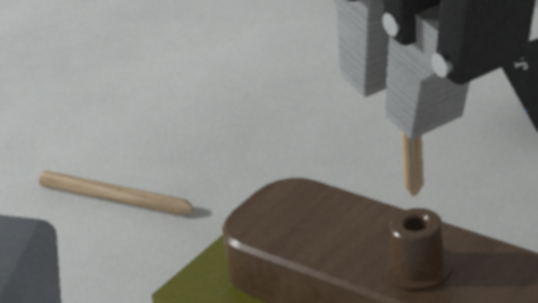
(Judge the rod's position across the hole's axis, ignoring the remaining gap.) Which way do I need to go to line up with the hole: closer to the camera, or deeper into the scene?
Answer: Deeper into the scene.
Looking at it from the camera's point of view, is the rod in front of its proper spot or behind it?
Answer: front
